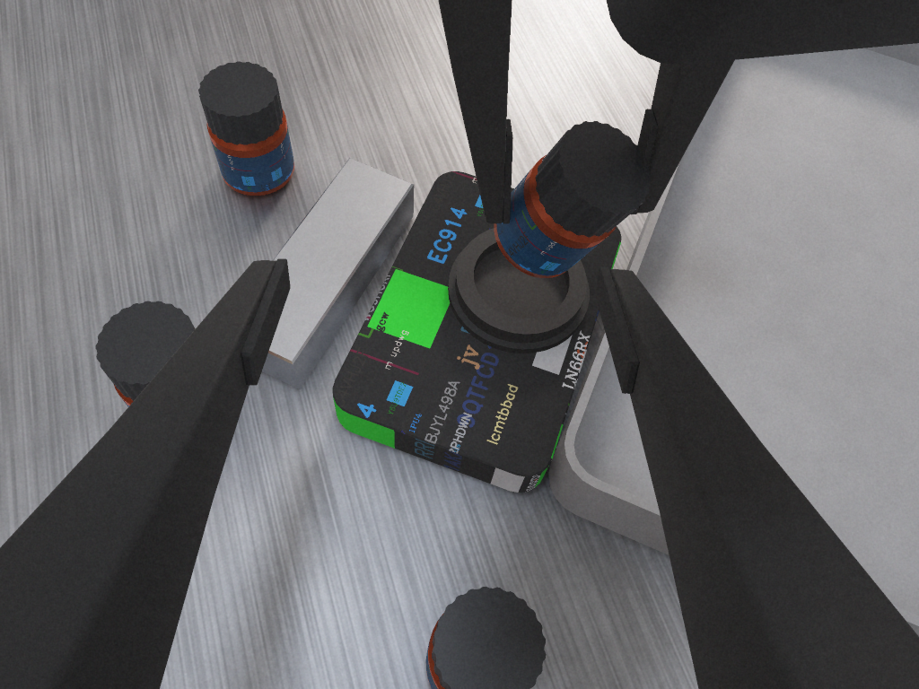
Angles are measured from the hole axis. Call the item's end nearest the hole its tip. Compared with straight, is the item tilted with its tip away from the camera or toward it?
It's tilted with its tip away from the camera.
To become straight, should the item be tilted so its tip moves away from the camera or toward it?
It should be tilted so its tip moves toward the camera.
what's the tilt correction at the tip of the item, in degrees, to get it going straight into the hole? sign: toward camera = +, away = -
+5°
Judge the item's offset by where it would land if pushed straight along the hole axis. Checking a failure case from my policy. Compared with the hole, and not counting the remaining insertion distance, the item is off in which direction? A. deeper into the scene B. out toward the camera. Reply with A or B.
B
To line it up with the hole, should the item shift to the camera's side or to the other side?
the other side
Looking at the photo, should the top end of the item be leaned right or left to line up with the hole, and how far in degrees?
Left, 19°
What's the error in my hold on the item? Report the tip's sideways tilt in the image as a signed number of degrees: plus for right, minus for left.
-19°
